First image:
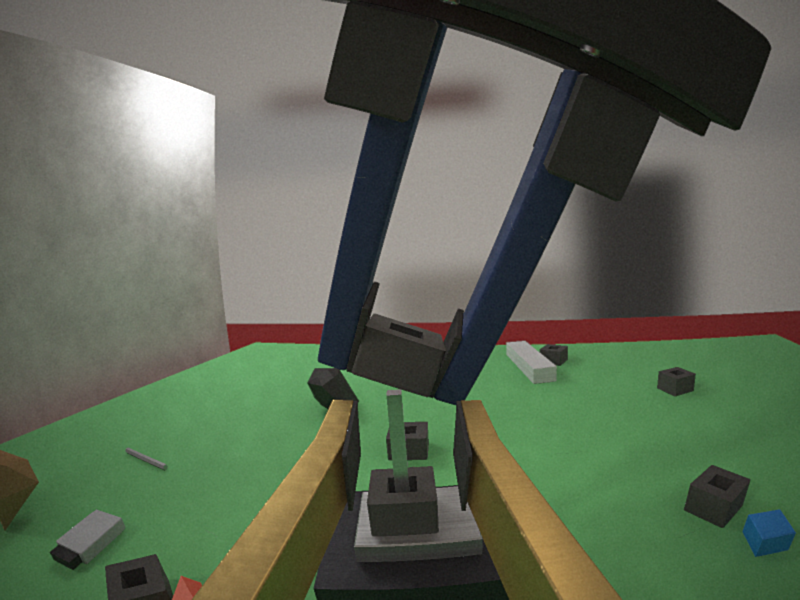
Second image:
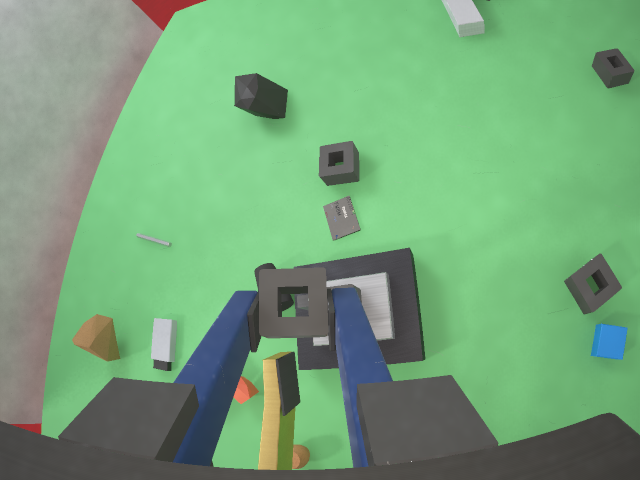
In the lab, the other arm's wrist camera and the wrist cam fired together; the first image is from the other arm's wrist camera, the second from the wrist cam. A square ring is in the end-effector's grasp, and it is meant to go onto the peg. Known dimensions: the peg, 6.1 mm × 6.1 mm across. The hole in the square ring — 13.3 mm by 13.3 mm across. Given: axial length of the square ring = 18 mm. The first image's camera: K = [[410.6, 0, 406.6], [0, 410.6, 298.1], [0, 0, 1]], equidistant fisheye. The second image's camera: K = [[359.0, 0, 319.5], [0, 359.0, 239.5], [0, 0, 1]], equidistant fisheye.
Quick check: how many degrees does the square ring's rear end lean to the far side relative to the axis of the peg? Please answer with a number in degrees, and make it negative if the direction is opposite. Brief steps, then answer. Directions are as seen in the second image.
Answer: Leading end at (295,307)
10 mm back along its center line: (294,304)
If it were straight, that would be at (286,305)
The difference has a component of 6.8 px to the near side
At about 1.96 px/mm, that's 6.8 / 1.96 = 3.5 mm
Its rear end leans asin(3.5 / 10) = 20° that way, so its leading end points to the far side
So: -20
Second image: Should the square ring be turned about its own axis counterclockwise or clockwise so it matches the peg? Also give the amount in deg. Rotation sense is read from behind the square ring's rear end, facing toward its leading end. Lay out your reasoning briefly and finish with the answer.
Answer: Across its leading end, its midline runs from (265,308) to (326,306)
Matched to the peg, that would run from (265,308) to (326,305)
So it's rolled about 2° clockwise
So: 2° counterclockwise
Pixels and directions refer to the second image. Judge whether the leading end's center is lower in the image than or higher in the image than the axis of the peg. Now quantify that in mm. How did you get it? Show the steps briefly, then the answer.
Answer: Leading end at (295,307), peg at (302,301)
Gap along the axis ≈ 9.2 mm
Pushed straight on, it lands at (303,309)
Its miss has a component of 7.8 px toward the bottom of the picture
Scale that way ≈ 1.97 px/mm
Offset = 7.8 / 1.97 = 4.0 mm
So: 4.0 mm lower
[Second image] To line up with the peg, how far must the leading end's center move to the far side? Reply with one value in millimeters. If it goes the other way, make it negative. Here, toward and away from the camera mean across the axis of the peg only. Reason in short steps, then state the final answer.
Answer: The second image: leading end at (295,307), peg at (302,301)
The first image: leading end at (392,374), peg at (394,392)
Let g be the gap along the axis, d the offset away from the second image's camera, and s the offset downward in the second image
s ≈ 4.0 mm
In the second image it looks 2.4 mm out along the axis: 0.43 g + 0.9 d - 0.02 s = 2.4
In the first image it looks 7.1 mm out along the axis: 0.94 g + 0.13 d - 0.32 s = 7.1
Solving: g = 9.1 mm, d = -1.6 mm
So: +1.6
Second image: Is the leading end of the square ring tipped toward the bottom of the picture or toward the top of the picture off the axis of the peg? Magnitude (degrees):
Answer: 7° down
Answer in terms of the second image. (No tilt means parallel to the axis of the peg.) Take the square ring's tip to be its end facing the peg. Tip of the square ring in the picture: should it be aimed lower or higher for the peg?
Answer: higher
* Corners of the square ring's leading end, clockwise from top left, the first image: (361,353), (426,374), (429,398), (350,373)
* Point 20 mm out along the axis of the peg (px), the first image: (390,345)
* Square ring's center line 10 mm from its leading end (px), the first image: (400,350)
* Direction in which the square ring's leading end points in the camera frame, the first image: [-0.31, 0.94, 0.12]
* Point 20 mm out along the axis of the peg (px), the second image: (284,295)
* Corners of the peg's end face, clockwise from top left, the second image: (296,295), (307,294), (308,306), (297,307)
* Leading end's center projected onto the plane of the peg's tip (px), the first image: (394,396)
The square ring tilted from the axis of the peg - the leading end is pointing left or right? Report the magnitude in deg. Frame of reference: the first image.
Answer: 22° left
